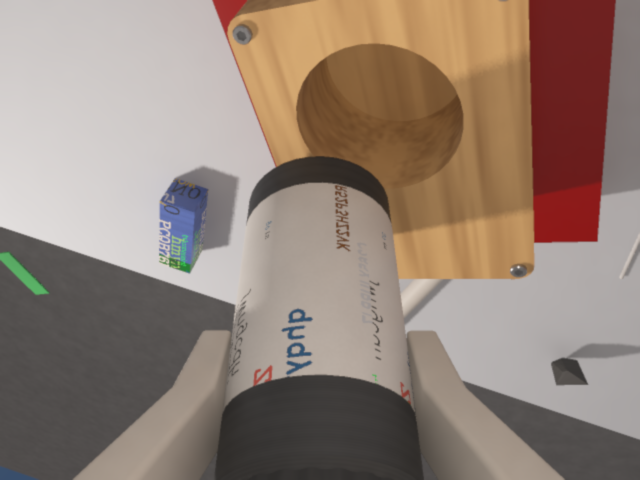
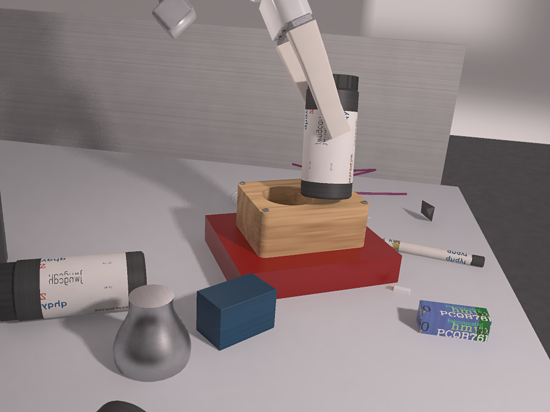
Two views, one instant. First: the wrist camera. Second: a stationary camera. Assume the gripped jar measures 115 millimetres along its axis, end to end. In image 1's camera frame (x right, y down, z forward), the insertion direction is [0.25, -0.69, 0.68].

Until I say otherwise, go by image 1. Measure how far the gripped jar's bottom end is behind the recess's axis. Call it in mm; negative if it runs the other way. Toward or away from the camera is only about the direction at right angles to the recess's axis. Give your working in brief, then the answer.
Image 1: leading end at x=318, y=208, recess at x=377, y=123
Image 2: leading end at x=325, y=196, recess at x=288, y=195
Let g be the gap along the axis, d the offset away from image 1's camera, and s the offset to the right in image 1
s ≈ -9.5 mm
In image 1 it looks 34.3 mm out along the axis: 0.56 g + 0.82 d + 0.04 s = 34.3
In image 2 it looks 1.8 mm out along the axis: 0.94 g - 0.03 d + 0.35 s = 1.8
Solving: g = 6.7 mm, d = 37.7 mm
Final answer: +37.7
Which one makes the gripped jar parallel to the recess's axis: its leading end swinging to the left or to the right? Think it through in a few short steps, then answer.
Leading end at x=318, y=208
50 mm back along its center line: x=318, y=322
If it were straight, that would be at x=279, y=317
The difference has a component of 39.0 px to the right
At about 3.35 px/mm, that's 39.0 / 3.35 = 11.6 mm
Its back end leans asin(11.6 / 50) = 13° that way, so its leading end points to the left
Final answer: Right
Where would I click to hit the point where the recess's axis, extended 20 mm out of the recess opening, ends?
x=365, y=160
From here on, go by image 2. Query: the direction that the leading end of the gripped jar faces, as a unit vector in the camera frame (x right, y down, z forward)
[-0.05, 0.99, 0.14]
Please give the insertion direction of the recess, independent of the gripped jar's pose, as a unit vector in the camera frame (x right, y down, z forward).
[-0.07, 0.93, 0.37]
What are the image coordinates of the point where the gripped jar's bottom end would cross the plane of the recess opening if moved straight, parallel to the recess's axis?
x=325, y=202
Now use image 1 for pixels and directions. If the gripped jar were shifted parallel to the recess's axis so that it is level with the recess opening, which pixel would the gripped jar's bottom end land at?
x=323, y=196
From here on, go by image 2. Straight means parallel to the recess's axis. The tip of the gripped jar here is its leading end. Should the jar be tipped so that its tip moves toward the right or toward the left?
Its tip should move toward the left.
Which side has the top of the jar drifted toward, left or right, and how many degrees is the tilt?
Left, 2°
